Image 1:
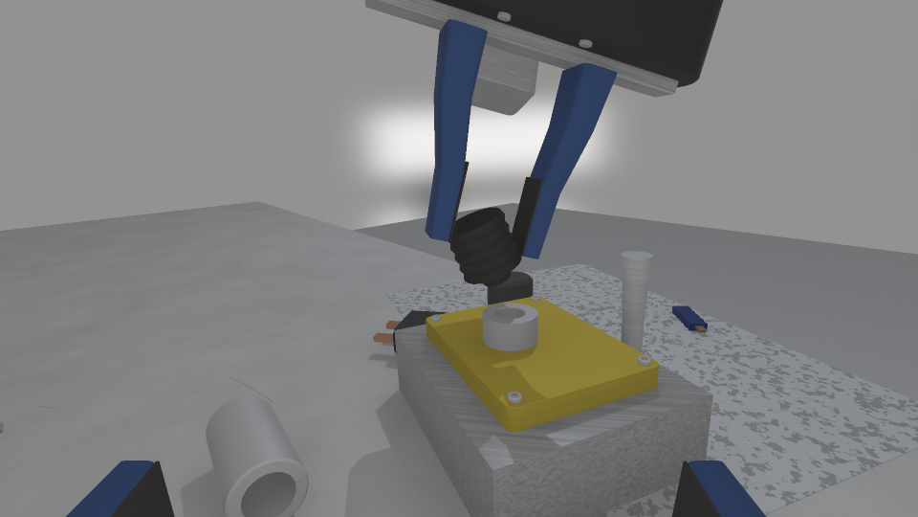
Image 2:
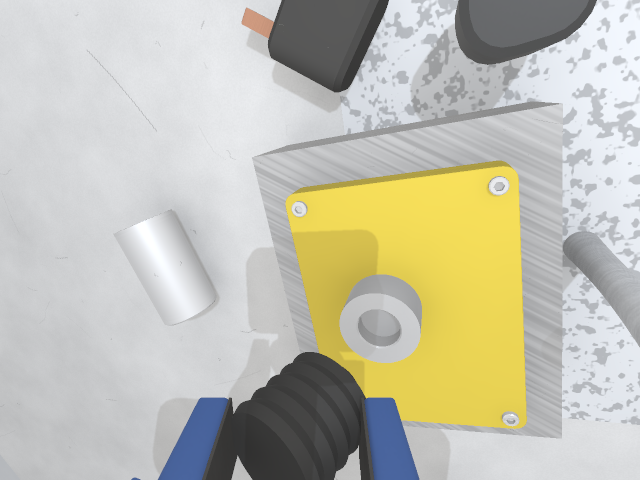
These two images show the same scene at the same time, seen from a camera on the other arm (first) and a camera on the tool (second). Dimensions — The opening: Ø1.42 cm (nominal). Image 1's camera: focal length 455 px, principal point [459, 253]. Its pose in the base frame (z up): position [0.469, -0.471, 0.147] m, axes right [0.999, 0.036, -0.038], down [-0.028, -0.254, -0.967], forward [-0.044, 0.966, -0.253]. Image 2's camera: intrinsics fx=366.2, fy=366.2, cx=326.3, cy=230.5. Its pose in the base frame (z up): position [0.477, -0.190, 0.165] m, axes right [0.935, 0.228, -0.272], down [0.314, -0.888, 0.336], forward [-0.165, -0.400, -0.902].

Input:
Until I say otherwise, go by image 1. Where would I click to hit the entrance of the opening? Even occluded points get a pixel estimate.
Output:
[509, 312]
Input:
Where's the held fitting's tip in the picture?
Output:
[497, 278]
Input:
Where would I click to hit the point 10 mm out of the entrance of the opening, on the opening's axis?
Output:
[509, 293]
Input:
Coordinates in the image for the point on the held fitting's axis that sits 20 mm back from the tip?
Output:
[481, 240]
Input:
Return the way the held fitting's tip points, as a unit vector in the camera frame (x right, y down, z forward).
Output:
[0.38, 0.86, 0.33]
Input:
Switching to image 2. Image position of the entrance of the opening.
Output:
[378, 329]
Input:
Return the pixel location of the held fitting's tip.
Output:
[340, 383]
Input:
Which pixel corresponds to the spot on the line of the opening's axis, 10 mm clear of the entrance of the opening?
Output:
[374, 348]
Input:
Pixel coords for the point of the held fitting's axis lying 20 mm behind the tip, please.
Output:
[295, 431]
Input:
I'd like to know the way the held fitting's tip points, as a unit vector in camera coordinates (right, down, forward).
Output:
[0.60, -0.30, 0.74]
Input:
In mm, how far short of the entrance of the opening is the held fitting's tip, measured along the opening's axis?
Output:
20.1 mm
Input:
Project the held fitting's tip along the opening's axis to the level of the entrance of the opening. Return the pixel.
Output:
[354, 341]
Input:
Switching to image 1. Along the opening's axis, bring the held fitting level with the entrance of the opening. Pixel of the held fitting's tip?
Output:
[497, 319]
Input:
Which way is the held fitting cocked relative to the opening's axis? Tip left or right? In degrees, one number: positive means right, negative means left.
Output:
20
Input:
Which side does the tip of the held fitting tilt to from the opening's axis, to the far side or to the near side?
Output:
far side
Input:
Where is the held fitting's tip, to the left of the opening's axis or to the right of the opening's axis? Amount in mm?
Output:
5.8 mm left
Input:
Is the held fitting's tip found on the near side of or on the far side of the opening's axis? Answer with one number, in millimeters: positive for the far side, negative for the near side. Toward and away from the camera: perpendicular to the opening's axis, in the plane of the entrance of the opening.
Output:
-8.5
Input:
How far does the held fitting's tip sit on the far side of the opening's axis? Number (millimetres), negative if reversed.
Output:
-8.5
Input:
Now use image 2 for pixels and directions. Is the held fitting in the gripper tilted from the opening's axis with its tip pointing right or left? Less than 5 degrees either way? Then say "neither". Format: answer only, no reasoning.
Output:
right
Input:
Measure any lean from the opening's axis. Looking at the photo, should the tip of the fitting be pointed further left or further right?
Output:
It should be pointed further left.
